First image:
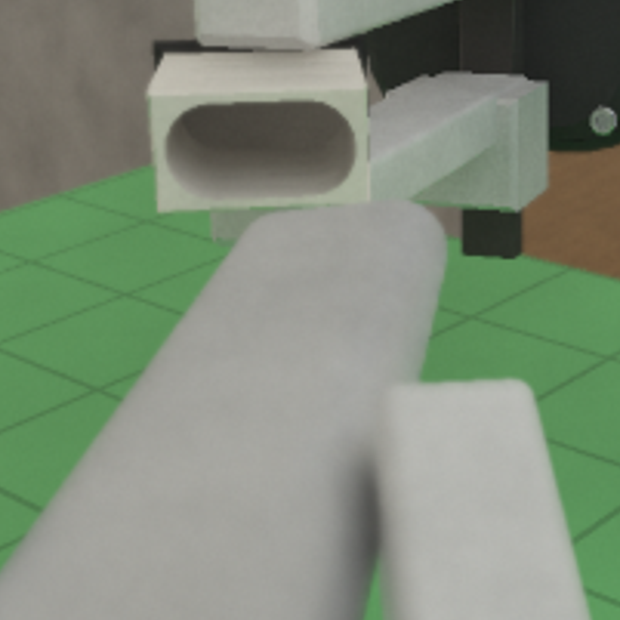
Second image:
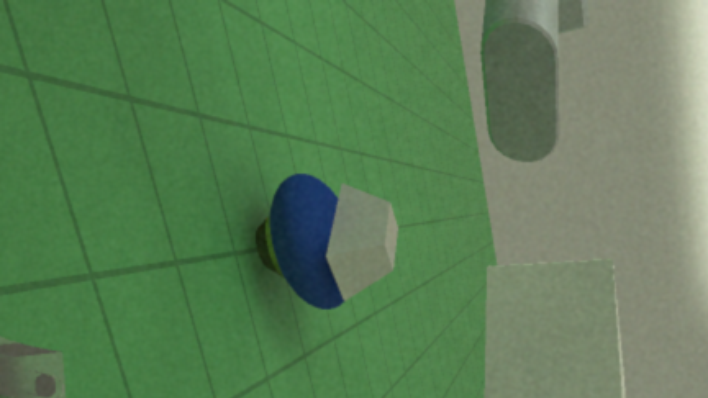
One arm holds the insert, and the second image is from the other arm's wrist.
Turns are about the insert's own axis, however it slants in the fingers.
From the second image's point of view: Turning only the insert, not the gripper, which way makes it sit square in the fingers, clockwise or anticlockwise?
anticlockwise
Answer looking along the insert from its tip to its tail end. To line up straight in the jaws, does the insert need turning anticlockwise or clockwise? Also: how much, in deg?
anticlockwise, 6 degrees
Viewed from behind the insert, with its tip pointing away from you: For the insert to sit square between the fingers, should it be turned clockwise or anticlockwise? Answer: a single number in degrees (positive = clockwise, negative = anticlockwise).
6
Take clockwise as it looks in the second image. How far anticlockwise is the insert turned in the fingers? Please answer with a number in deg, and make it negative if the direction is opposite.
-6
